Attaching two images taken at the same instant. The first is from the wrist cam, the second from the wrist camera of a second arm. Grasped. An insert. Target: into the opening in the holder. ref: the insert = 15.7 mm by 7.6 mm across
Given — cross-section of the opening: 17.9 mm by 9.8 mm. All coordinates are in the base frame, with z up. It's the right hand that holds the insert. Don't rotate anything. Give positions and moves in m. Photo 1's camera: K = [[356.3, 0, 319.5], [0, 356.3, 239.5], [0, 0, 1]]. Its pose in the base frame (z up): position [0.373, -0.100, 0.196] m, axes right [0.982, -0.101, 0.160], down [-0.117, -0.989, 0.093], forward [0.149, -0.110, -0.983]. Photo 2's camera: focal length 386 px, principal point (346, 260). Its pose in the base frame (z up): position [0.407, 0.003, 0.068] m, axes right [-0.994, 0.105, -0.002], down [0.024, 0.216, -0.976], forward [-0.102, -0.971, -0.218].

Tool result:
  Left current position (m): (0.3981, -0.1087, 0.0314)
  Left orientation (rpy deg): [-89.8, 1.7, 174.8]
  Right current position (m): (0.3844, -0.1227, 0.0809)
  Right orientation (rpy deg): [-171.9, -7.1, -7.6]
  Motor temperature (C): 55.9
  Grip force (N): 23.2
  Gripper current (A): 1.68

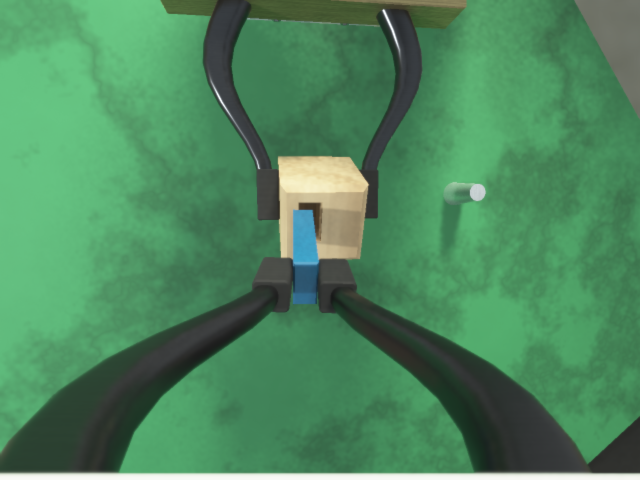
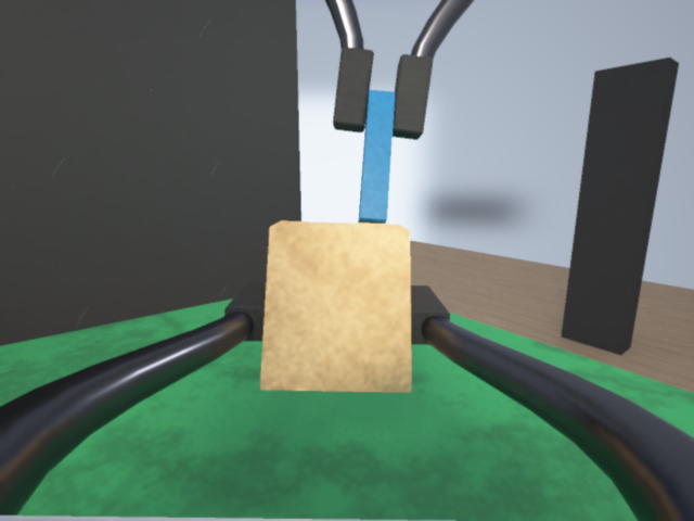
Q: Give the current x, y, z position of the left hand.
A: (0.3981, -0.1087, 0.0314)
